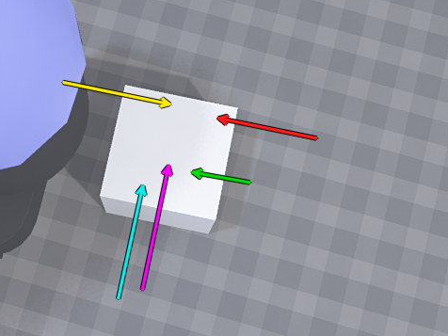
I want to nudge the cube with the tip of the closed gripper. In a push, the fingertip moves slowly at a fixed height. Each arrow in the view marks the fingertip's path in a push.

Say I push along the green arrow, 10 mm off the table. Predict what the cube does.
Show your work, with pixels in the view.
The push goes from (249, 182) to (193, 172).
In the view, it goes mostly left.
The center of mass is at (168, 162). Projected to the push's height, it's at (168, 169).
The push's line passes through the center of mass.
Pushing left, through the center of mass, slides it with almost no turn.
Answer: It slides along with almost no turn.
